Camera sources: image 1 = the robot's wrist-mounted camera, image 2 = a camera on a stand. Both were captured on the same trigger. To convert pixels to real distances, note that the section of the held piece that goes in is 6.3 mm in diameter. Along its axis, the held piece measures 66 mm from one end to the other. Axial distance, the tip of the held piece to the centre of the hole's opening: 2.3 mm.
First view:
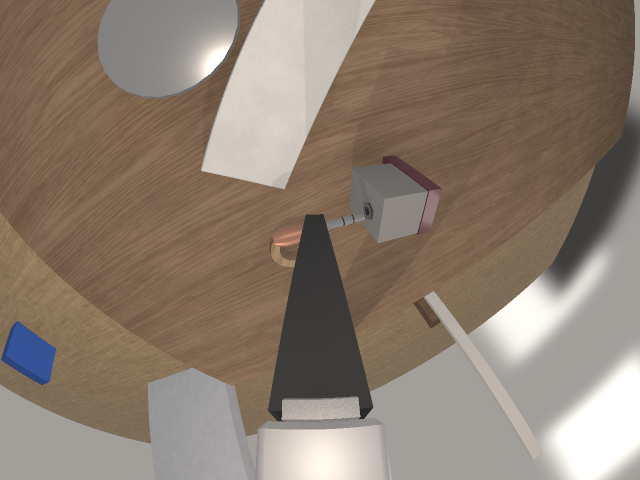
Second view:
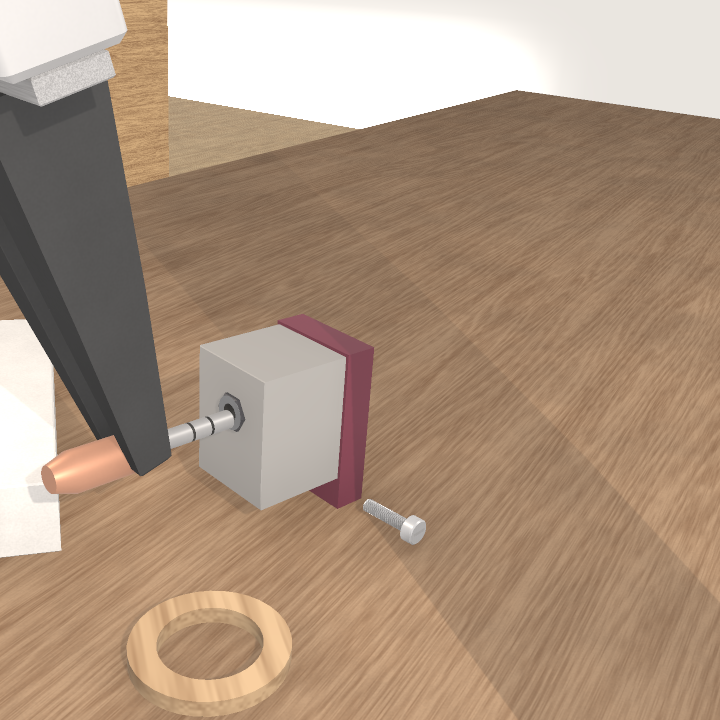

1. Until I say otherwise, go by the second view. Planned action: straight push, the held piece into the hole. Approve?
Not yet. Swing the held piece's tail end 2 degrees farther from the camera, pivoting on its tip. Move the held piece 1.8 mm up in the image and 3.0 mm farther from the camera. Then push it straight in.
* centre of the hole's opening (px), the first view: (367, 211)
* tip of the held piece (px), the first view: (363, 215)
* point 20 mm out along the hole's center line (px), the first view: (341, 216)
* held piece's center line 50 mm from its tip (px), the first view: (296, 233)
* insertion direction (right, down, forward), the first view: [0.94, -0.22, 0.25]
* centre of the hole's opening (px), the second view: (229, 412)
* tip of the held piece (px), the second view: (230, 418)
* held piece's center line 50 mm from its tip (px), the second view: (98, 462)
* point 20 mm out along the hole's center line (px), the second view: (179, 429)
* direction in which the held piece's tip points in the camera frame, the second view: [0.69, -0.22, 0.68]
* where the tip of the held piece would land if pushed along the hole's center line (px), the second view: (235, 416)
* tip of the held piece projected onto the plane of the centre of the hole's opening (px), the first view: (366, 215)
